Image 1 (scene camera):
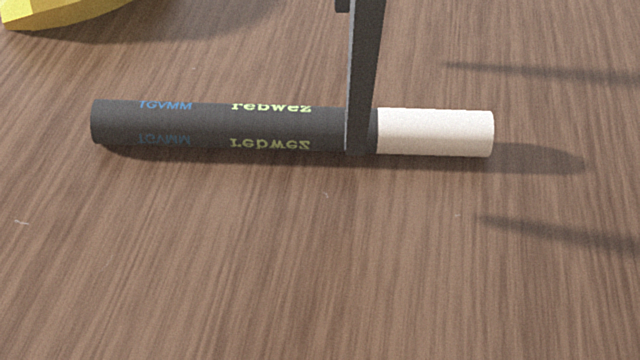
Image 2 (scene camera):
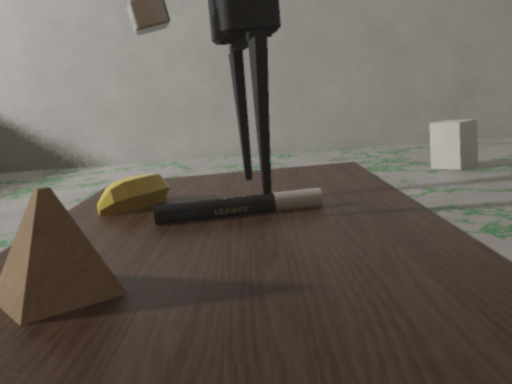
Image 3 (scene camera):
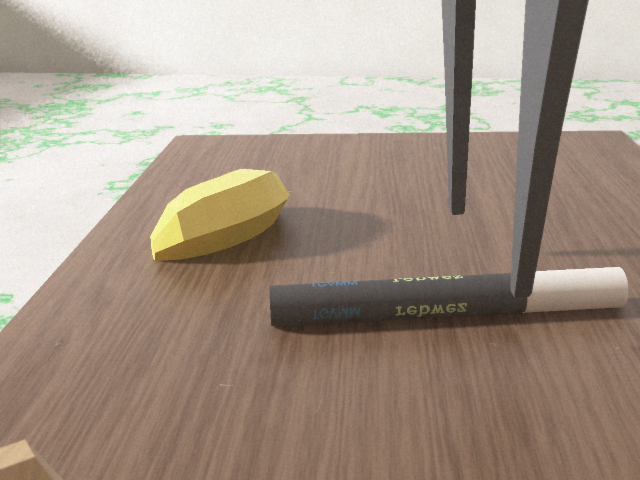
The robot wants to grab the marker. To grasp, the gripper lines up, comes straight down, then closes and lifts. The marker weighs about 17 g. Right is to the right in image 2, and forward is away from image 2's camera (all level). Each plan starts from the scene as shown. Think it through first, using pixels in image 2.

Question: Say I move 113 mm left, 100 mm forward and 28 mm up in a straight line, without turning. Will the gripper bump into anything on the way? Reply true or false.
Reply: Path of the gripper's tip: (257, 186) to (146, 154)
Height above the table: 20 mm to 48 mm
Nothing is in the way.
Answer: false

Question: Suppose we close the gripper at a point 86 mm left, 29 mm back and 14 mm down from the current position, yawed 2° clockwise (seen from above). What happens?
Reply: Open fingertips: (157, 208) and (152, 228)
Their height above the table: 6 mm
Way in: clear.
The fingers overlap it by 10 mm from their tips.
Width at the pads: 15 mm
Once gripped, the pads press on it head-on.
Weight: about 17 g
Center of mass: (239, 206), 70 mm horizontally from the middle of where it's gripped
The pads can hold that.
Answer: It's held firmly, and lifts cleanly.
